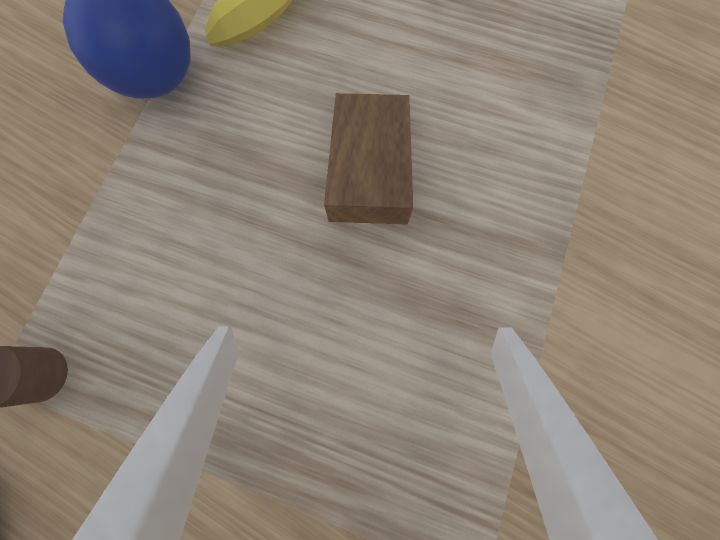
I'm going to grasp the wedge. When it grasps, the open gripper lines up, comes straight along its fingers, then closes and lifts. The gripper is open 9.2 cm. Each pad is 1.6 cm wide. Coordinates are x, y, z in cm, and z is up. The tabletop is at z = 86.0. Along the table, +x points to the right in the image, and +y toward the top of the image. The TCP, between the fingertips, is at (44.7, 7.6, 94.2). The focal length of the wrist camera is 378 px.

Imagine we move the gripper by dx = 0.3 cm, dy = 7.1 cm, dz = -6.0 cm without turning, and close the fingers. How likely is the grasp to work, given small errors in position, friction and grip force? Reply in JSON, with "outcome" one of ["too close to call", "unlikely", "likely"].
{"outcome": "too close to call"}
